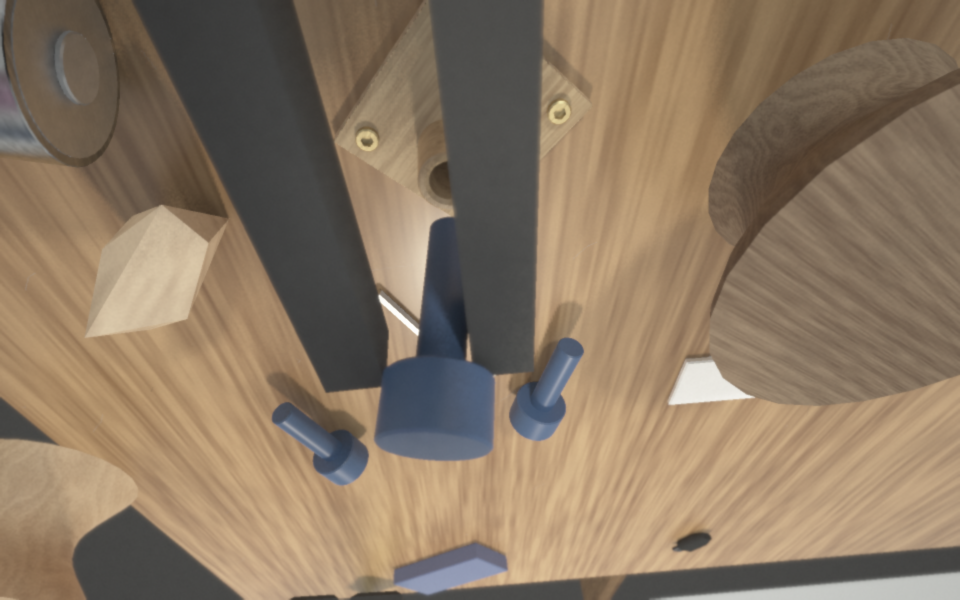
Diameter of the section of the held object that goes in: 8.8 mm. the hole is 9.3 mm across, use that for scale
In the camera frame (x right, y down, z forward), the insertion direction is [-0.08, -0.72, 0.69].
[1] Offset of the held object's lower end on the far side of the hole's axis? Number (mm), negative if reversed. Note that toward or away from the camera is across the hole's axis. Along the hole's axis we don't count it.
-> +3.1

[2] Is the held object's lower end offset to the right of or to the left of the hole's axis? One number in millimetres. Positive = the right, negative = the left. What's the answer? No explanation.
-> -0.6

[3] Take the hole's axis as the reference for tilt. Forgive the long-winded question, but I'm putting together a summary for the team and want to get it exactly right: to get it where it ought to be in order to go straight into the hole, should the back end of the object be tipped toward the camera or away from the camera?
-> Toward

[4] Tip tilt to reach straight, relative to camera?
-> 15° away from the camera.

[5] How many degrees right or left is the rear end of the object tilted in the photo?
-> 7° left.

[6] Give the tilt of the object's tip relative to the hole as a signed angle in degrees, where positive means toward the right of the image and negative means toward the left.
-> +7°

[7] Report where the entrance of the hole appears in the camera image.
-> (451, 183)

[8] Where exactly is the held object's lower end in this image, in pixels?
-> (451, 229)

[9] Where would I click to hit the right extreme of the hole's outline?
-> (473, 181)

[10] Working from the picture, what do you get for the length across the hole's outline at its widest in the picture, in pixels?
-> 44 px

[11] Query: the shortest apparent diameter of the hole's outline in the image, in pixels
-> 39 px

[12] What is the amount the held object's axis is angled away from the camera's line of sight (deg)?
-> 52 deg

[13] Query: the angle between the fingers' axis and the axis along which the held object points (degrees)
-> 104 deg

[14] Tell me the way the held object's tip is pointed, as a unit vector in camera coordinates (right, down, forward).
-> [0.05, -0.88, 0.48]

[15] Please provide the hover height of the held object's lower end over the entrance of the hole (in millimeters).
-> 11.9 mm

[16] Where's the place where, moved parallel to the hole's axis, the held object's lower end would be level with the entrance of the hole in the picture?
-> (449, 195)
